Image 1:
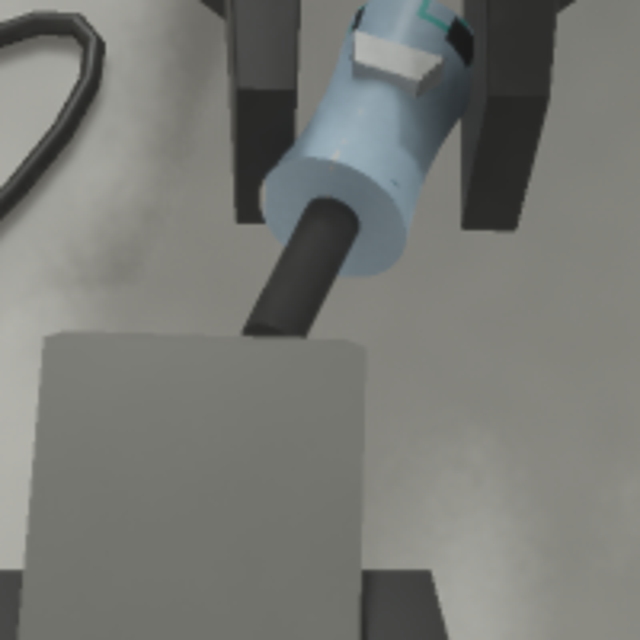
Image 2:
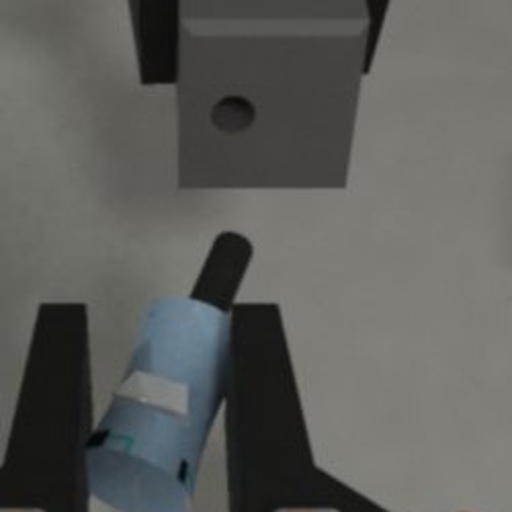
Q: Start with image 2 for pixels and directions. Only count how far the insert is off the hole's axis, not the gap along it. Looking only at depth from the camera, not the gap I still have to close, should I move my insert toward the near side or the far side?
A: Toward the near side.

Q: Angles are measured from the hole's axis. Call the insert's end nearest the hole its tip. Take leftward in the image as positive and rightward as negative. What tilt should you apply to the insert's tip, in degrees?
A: 20.7°

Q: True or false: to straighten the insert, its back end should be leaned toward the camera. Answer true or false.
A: true

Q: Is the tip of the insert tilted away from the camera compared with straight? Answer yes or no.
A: no

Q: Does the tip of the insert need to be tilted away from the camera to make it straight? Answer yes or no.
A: yes

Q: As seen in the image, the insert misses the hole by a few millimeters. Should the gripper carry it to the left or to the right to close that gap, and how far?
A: To the right, 1 mm

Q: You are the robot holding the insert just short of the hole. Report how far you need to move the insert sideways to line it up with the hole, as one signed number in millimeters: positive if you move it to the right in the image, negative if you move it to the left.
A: +1 mm

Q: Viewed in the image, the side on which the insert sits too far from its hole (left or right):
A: Left
